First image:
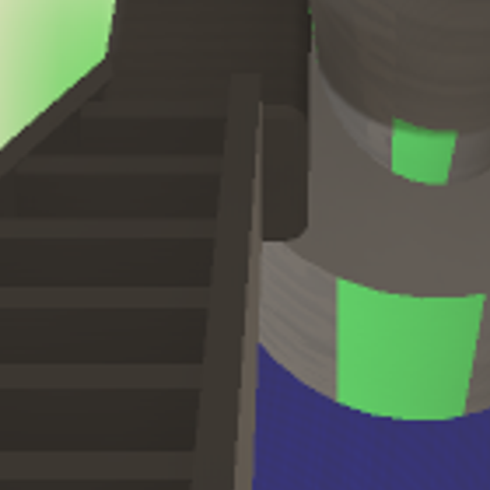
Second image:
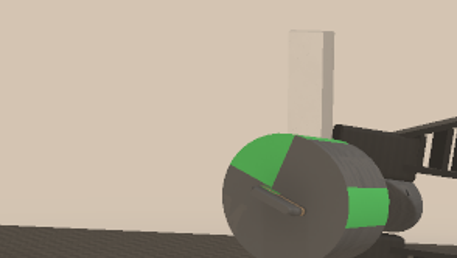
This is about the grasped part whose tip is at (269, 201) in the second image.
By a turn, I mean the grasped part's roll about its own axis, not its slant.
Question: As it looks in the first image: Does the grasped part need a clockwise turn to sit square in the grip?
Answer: Yes
